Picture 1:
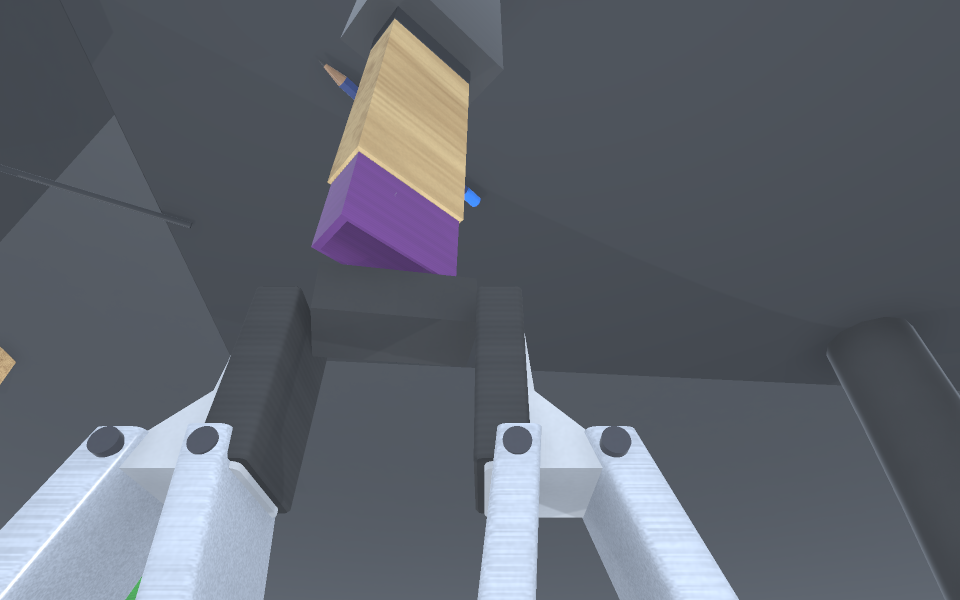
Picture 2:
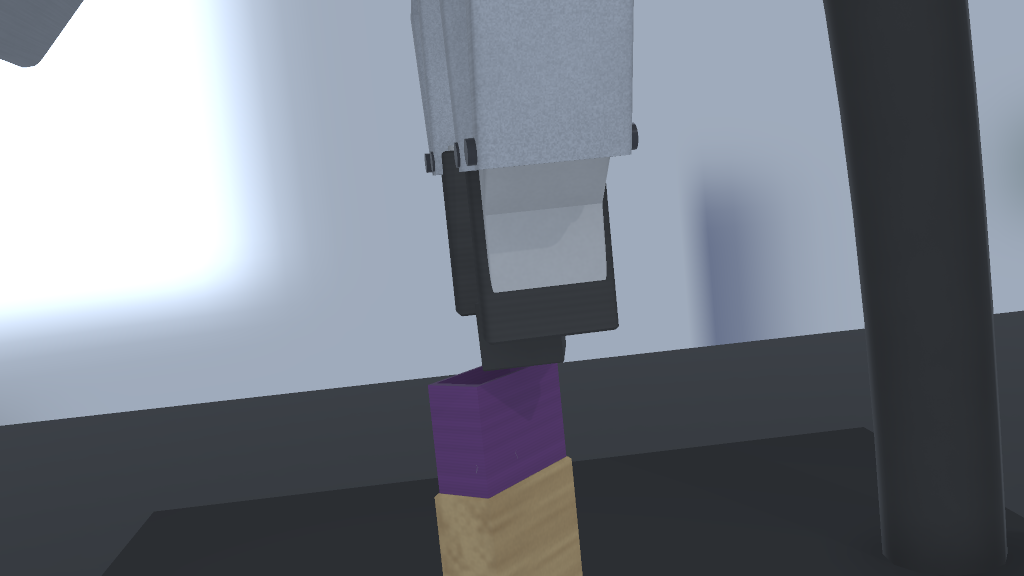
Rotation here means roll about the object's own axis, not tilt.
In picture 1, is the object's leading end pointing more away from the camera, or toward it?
Away

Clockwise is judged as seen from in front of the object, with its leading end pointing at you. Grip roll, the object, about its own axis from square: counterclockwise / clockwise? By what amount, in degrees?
Counterclockwise, 13°
